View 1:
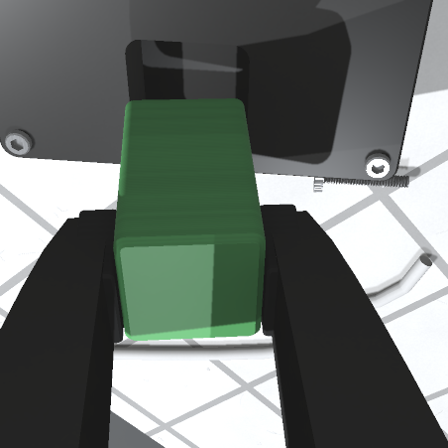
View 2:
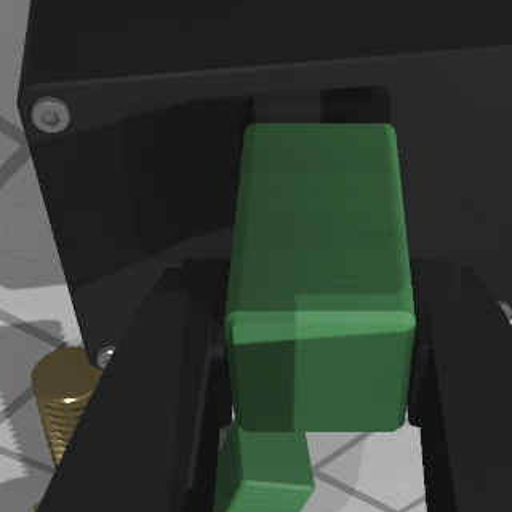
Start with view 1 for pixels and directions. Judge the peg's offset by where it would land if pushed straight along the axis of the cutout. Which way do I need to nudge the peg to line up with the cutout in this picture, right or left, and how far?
Left, 2.5 mm
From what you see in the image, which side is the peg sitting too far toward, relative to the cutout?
The right
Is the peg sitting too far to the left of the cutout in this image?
No
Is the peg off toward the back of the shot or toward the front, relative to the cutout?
Toward the back
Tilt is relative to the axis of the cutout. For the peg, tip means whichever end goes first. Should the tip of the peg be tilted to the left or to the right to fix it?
The tip should be tilted to the right.
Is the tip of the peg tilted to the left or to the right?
The tip is tilted to the left.
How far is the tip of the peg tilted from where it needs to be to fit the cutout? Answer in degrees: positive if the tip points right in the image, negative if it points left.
-9°
